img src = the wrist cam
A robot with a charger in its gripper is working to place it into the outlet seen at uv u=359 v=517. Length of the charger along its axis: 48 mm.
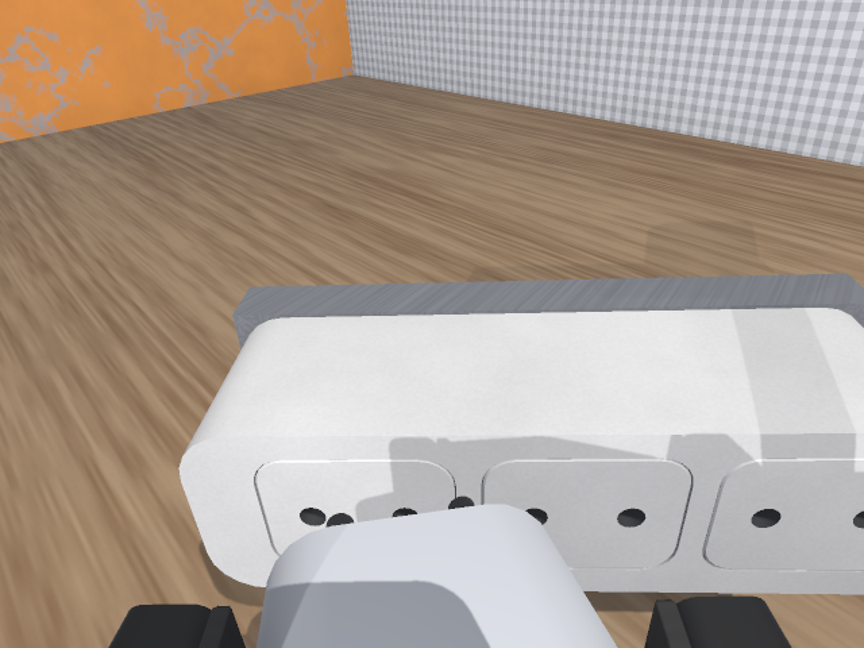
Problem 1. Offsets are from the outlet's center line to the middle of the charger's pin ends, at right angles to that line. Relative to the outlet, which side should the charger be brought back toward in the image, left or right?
Left
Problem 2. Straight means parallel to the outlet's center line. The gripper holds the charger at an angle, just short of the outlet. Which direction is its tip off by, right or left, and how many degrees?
Left, 9 degrees
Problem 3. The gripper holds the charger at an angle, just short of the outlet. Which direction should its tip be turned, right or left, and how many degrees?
Right, 9 degrees
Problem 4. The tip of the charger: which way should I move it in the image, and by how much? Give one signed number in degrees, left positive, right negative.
-9°
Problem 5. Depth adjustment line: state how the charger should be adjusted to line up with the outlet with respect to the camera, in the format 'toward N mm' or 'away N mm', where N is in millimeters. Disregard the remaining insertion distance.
away 24 mm
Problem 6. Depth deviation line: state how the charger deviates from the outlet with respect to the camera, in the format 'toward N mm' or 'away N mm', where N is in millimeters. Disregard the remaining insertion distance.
toward 24 mm
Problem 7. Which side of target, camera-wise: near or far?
Near.
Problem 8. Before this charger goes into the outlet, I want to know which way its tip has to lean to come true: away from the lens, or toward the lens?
Toward the lens
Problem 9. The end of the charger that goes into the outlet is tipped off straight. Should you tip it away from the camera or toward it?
toward
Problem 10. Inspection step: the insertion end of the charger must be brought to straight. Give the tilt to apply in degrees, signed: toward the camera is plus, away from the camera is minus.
21°
